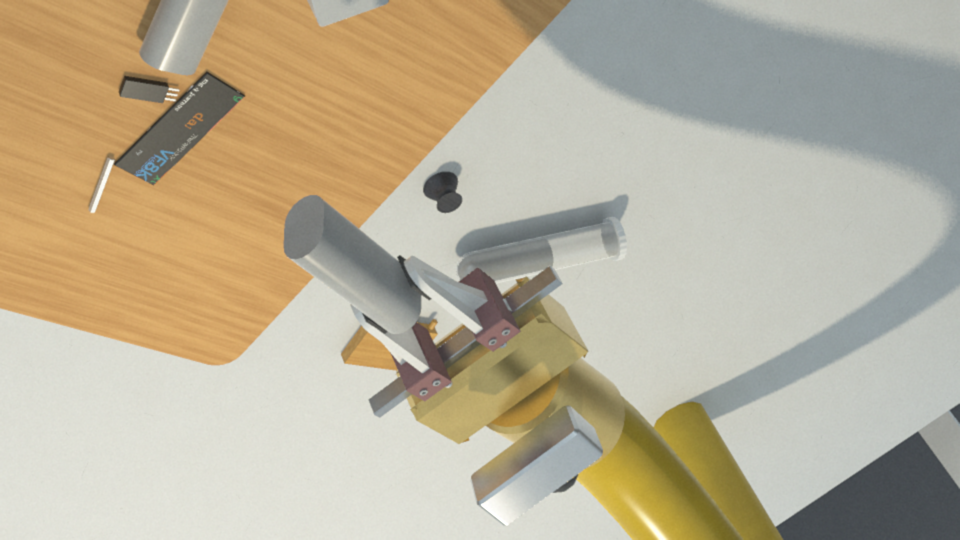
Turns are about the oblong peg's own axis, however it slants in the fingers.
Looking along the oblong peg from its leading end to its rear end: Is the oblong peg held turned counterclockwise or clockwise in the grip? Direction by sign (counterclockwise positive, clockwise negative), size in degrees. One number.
-18
